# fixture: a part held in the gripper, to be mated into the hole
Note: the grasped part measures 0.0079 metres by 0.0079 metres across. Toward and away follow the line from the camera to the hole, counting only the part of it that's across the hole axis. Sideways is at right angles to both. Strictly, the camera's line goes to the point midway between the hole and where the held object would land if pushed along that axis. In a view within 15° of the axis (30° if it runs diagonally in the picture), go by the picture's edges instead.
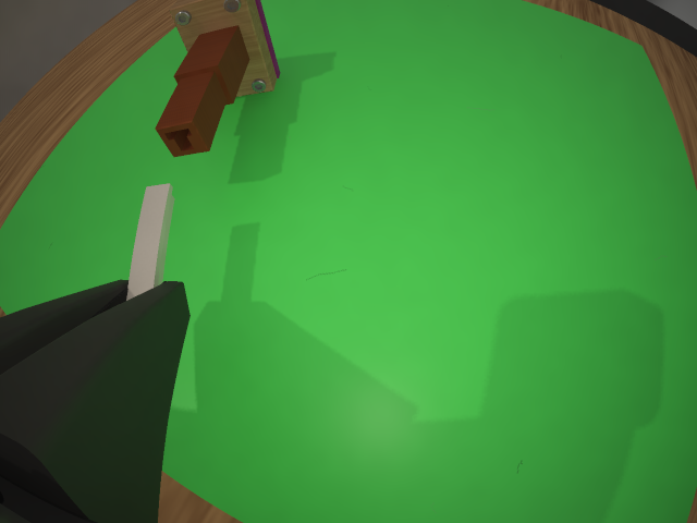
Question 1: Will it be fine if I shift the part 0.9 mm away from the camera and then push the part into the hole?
Not yet. That move goes the wrong way. Swing the part's tail end 6° left, pivoting on its tip. Turn it 5° counterclockwise, as seen from its tail end. Shift the part 0.9 mm towards the camera. Then push it straight in.
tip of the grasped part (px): (163, 191)
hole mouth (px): (182, 140)
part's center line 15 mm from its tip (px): (155, 239)
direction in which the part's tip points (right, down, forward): [-0.06, -0.93, 0.37]
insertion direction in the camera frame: [0.00, -0.89, 0.45]
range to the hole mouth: 11.6 cm
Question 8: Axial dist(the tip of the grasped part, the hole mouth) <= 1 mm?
no
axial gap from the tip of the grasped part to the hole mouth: 19.6 mm
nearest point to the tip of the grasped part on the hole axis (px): (164, 190)
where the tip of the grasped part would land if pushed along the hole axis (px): (181, 142)
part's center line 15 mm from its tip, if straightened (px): (149, 237)
